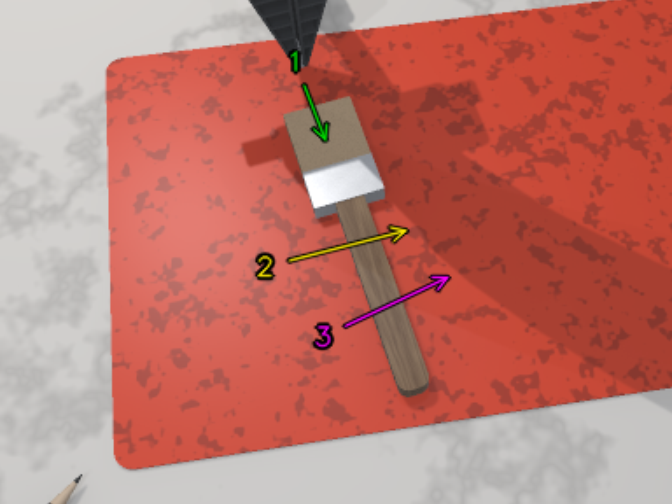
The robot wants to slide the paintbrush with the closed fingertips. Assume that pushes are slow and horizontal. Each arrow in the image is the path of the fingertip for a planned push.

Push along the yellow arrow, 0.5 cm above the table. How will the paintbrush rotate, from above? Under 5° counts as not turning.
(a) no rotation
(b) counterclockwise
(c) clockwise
b
